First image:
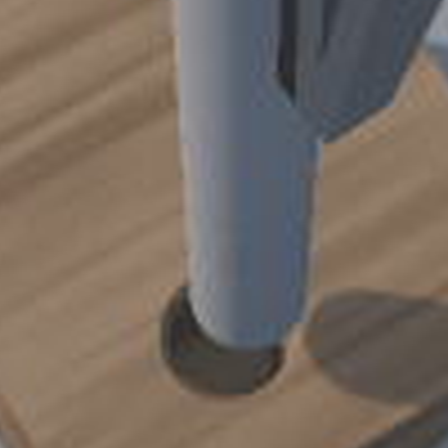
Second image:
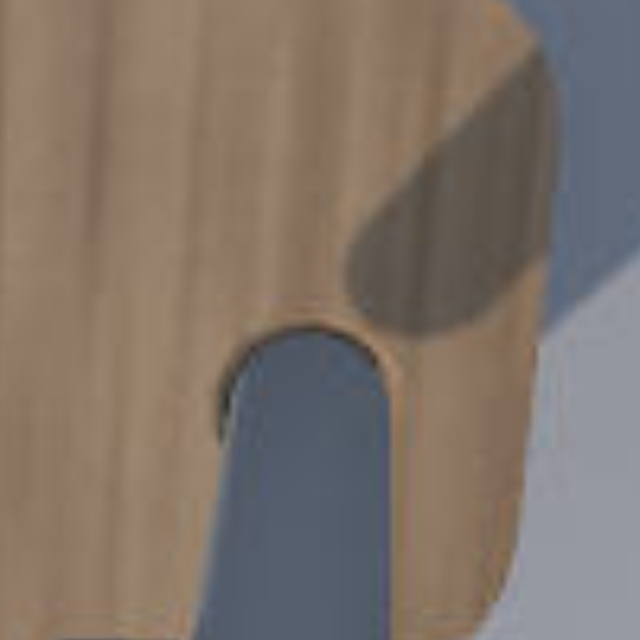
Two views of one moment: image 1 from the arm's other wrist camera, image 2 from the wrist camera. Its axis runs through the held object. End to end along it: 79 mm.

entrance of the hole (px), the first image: x=229, y=335
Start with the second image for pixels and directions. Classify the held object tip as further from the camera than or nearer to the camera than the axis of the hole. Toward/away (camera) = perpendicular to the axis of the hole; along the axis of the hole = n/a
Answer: nearer
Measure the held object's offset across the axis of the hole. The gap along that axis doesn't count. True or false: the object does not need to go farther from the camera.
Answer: False
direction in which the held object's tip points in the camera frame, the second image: [-0.01, -0.30, 0.95]
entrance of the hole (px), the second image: x=309, y=407
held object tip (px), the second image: x=310, y=411
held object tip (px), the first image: x=248, y=295
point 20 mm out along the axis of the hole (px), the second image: x=338, y=504
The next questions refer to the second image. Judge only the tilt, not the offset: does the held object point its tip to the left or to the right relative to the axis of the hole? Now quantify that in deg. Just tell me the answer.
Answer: right, 6°
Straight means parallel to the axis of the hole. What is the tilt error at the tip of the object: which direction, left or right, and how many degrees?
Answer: Right, 6°
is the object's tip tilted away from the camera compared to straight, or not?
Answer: yes
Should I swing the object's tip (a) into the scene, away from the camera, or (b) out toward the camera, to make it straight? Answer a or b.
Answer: b
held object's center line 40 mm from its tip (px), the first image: x=250, y=84
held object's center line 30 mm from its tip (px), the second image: x=296, y=568
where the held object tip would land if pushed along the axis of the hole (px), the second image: x=300, y=379
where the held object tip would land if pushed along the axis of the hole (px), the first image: x=243, y=317
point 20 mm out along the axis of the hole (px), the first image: x=243, y=271
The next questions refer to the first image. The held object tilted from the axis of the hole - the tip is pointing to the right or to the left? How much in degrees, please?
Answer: right, 5°
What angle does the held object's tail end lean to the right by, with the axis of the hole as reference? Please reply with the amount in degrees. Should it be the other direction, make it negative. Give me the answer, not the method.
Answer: -5
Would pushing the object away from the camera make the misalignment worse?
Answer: Yes
